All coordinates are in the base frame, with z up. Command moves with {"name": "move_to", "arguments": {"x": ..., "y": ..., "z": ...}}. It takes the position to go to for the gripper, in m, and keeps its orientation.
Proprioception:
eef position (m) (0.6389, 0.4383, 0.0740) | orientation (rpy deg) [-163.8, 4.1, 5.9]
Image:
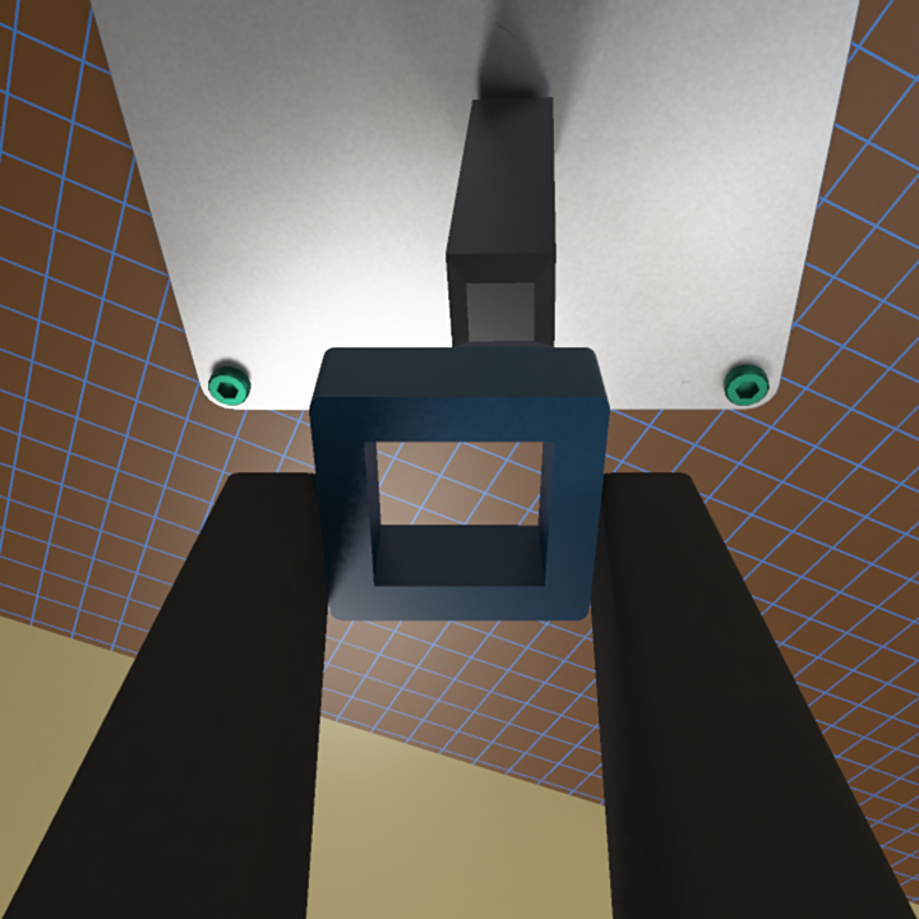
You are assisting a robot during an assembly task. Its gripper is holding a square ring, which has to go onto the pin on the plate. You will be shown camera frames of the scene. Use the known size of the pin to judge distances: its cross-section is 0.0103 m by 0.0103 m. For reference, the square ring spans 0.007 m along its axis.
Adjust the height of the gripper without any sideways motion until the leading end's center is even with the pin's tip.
{"name": "move_to", "arguments": {"x": 0.6389, "y": 0.4383, "z": 0.0524}}
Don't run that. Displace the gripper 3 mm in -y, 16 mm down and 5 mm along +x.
{"name": "move_to", "arguments": {"x": 0.6439, "y": 0.4353, "z": 0.0580}}
